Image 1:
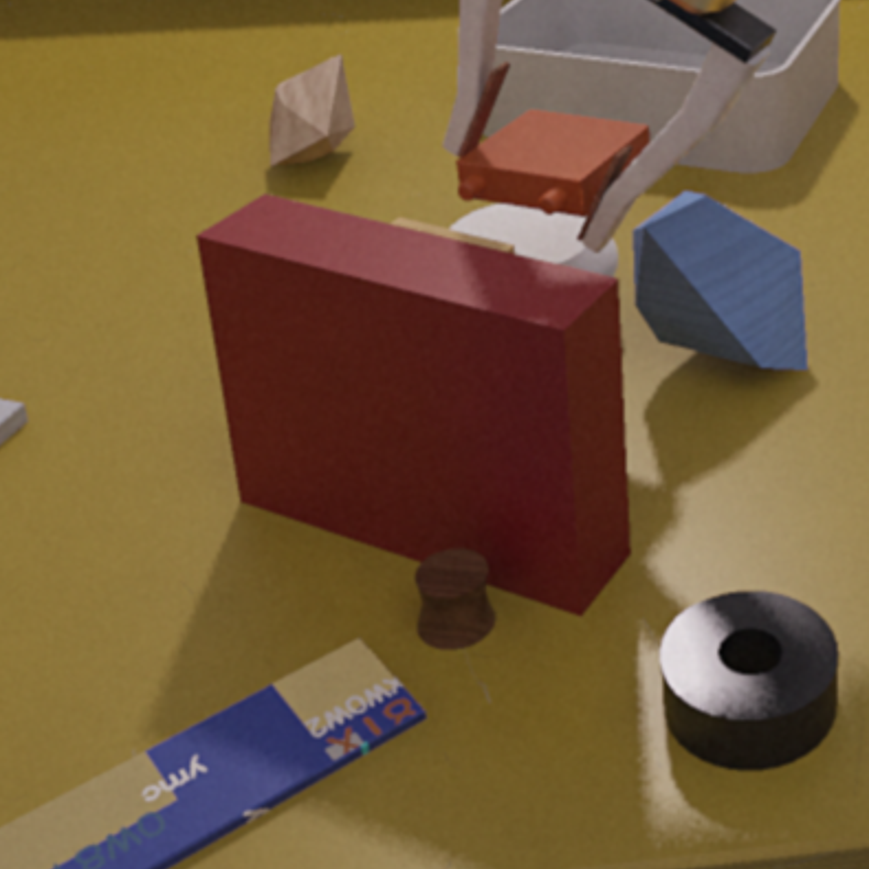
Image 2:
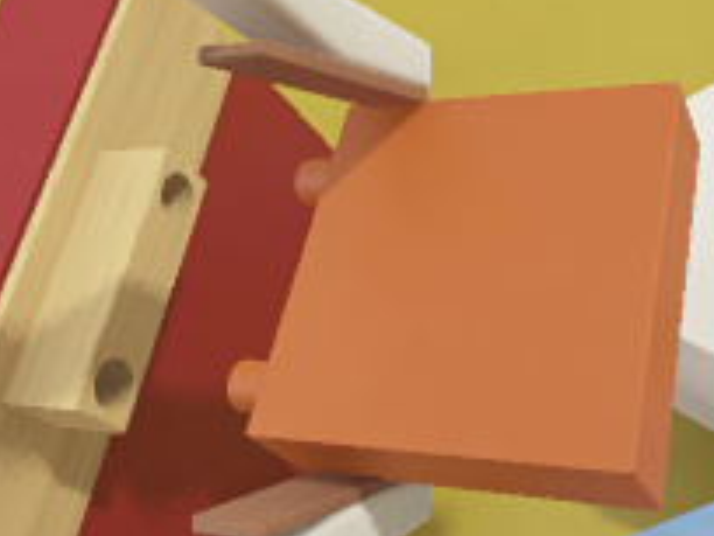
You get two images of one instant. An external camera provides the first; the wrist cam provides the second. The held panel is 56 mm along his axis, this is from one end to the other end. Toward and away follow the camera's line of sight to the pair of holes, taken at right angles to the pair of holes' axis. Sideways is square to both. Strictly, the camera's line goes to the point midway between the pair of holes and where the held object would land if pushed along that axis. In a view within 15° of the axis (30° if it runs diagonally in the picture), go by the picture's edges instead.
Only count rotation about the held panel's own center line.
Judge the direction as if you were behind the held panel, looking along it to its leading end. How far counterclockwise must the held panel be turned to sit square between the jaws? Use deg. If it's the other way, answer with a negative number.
+29
